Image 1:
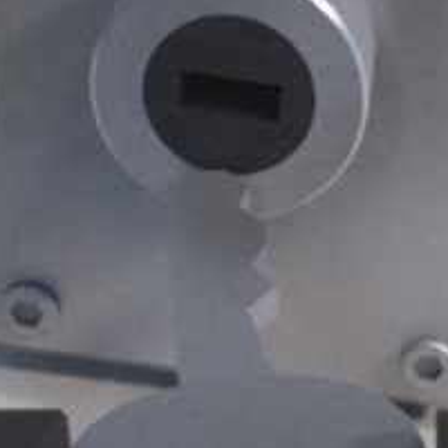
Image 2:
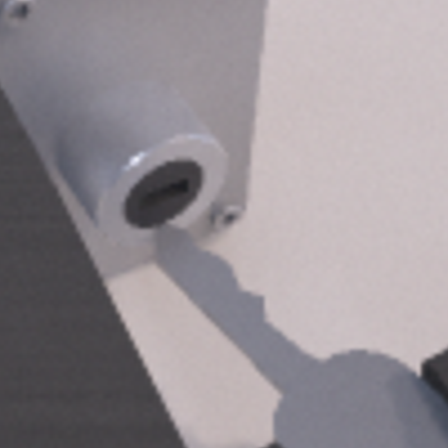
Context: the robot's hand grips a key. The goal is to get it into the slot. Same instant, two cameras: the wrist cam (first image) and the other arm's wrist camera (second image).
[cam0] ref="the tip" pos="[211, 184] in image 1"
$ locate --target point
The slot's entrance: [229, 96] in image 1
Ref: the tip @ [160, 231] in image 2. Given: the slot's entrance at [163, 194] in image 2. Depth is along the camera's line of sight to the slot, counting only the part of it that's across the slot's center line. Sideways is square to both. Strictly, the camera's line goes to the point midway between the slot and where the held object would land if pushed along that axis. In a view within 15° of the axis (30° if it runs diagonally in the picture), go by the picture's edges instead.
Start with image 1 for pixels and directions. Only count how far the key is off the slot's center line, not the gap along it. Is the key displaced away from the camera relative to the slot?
Yes

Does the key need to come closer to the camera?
Yes.

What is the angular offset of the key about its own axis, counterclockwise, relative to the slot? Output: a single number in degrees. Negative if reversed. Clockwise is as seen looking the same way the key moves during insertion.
8.8

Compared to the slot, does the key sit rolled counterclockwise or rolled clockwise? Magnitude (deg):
Counterclockwise, 8.8°

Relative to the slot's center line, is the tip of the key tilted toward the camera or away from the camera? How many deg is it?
Toward, 1.4°

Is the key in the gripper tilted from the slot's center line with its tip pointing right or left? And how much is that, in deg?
Left, 11.1°

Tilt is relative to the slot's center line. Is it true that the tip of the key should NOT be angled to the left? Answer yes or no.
yes
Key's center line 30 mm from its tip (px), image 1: [238, 408]
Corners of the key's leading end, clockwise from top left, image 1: [196, 171], [224, 169], [226, 197], [199, 199]
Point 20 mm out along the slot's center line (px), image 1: [194, 204]
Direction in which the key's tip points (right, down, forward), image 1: [-0.22, -0.52, 0.83]
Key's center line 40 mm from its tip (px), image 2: [366, 439]
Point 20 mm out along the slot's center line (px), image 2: [241, 298]
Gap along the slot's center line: 0.4 mm
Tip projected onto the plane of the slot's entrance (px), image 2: [158, 229]
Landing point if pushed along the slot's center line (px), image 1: [212, 182]
